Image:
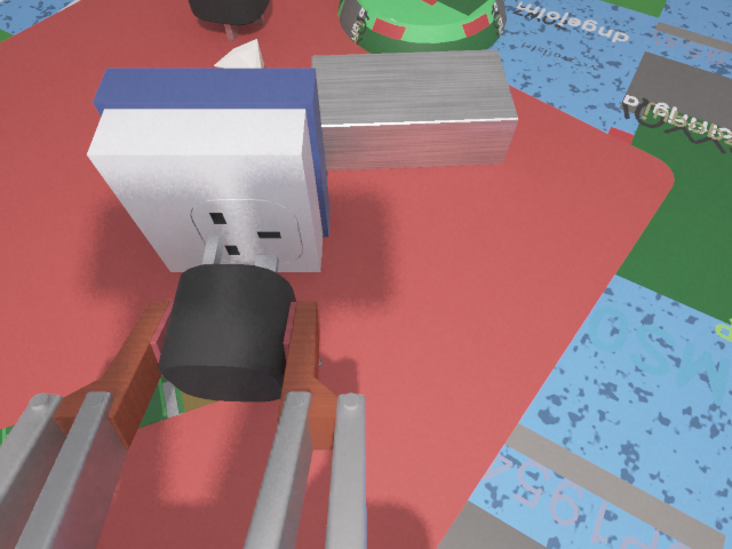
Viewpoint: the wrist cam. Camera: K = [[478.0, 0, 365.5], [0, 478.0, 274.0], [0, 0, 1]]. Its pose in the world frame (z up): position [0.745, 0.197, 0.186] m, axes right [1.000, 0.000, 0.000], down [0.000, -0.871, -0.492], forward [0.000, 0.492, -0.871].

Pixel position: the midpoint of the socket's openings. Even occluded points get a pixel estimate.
x=250, y=235
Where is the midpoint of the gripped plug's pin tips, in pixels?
x=248, y=256
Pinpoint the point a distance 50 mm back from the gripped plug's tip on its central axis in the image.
x=226, y=384
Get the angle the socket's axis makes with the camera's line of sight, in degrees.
56.9°
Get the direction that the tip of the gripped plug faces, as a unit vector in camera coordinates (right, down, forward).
[0.02, -0.87, 0.49]
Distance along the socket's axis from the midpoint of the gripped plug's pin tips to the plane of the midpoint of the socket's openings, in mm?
8.4 mm
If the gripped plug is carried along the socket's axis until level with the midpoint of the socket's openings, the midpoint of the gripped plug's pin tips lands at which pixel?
x=251, y=238
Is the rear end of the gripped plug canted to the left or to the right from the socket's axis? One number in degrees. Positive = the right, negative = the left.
-1.3
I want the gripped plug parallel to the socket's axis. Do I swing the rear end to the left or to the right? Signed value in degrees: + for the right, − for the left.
1.3
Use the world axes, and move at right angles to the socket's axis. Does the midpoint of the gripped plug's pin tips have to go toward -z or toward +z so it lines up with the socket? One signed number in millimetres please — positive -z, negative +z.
-2.1
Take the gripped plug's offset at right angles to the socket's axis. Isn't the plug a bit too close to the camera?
No
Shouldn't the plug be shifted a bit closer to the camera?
Yes
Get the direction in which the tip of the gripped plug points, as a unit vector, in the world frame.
[0.02, 1.00, 0.00]
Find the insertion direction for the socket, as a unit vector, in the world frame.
[0.00, 1.00, 0.00]
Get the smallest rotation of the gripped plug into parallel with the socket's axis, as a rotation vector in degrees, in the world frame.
[0, 0, 1]
